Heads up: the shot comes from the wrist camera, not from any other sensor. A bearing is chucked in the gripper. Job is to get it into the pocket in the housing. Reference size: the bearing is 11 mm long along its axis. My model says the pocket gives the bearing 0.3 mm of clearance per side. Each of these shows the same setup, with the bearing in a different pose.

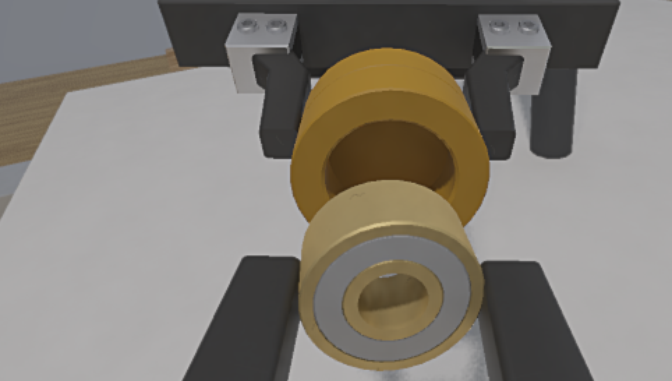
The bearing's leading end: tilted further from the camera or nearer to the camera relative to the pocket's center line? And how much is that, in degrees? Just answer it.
Further, 3.7°
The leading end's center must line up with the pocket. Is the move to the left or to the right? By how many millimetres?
Right, 1.9 mm
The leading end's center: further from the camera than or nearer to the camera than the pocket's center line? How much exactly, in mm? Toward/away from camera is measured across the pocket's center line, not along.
Nearer, 2.1 mm

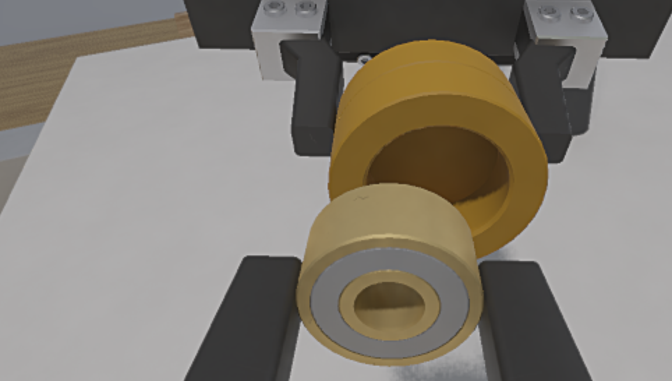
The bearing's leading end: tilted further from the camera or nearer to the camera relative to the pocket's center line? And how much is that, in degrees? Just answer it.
Further, 1.6°
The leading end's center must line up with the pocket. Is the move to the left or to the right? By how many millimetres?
Right, 9.1 mm
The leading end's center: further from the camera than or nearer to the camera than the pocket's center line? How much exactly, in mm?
Nearer, 1.0 mm

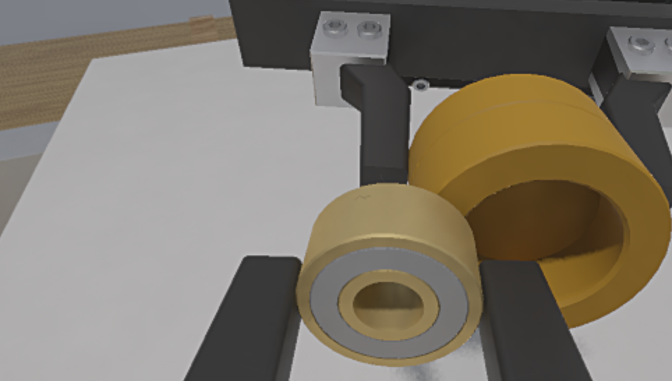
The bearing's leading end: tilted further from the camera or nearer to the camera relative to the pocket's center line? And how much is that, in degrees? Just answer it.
Further, 0.8°
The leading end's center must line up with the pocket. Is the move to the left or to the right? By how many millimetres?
Right, 22.7 mm
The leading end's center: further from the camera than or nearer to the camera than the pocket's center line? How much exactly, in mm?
Nearer, 5.1 mm

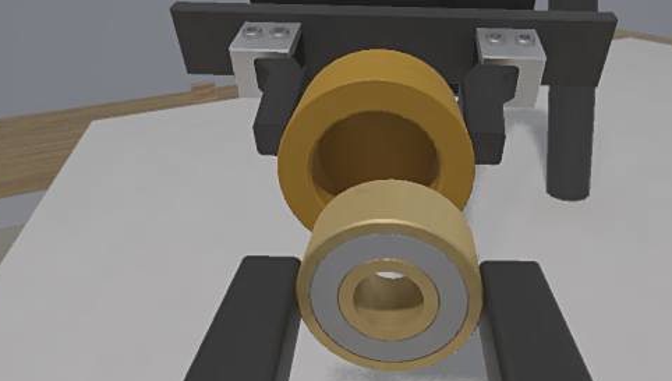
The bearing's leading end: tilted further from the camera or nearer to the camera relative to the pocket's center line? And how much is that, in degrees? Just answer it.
Further, 0.2°
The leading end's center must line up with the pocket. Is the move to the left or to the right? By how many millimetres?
Left, 3.5 mm
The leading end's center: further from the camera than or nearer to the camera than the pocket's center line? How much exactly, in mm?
Further, 0.9 mm

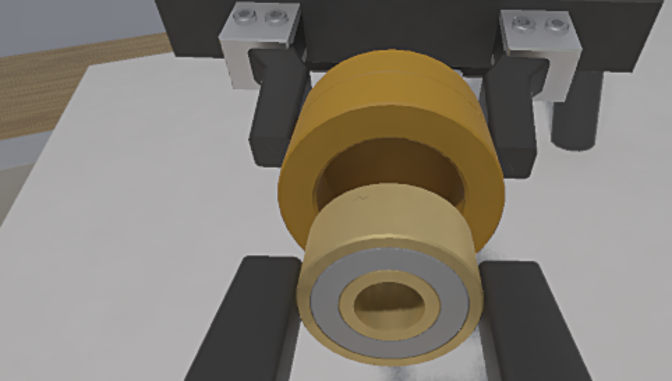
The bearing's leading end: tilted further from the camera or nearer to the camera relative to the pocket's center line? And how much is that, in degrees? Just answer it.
0.0°
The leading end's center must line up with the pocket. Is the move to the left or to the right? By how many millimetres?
0.0 mm
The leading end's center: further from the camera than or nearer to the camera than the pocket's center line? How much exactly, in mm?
0.0 mm
